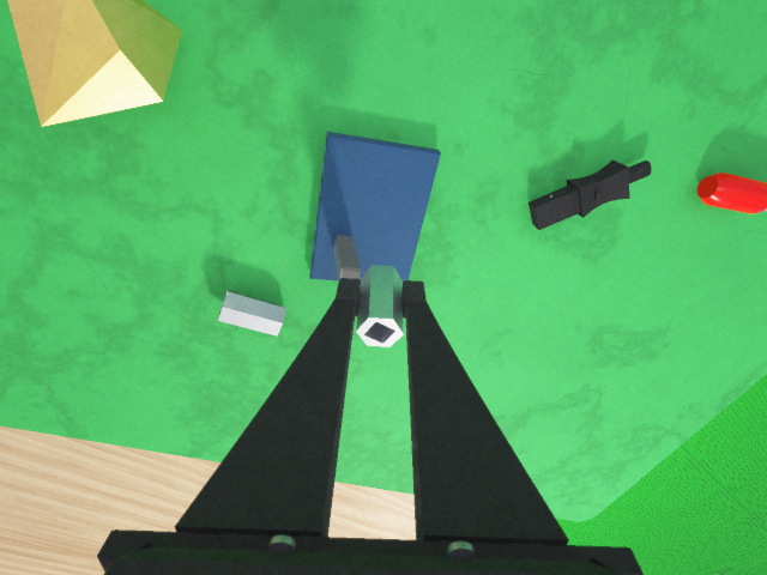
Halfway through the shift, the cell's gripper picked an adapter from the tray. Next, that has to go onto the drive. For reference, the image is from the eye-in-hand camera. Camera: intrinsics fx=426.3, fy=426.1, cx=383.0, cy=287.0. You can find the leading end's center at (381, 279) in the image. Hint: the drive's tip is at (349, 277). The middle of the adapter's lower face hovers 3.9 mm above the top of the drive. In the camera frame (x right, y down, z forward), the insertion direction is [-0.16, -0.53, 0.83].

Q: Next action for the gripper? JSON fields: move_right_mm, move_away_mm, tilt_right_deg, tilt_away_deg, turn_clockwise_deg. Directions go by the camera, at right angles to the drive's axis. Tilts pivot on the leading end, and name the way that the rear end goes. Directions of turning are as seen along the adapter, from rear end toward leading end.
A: {"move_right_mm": -14.5, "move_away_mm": -2.8, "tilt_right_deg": 12, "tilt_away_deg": -7, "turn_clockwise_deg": -22}

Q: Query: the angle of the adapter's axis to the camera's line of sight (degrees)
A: 41

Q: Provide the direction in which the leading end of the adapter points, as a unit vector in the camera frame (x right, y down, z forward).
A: [0.02, -0.66, 0.75]

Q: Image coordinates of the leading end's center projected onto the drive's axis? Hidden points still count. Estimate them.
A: (350, 281)
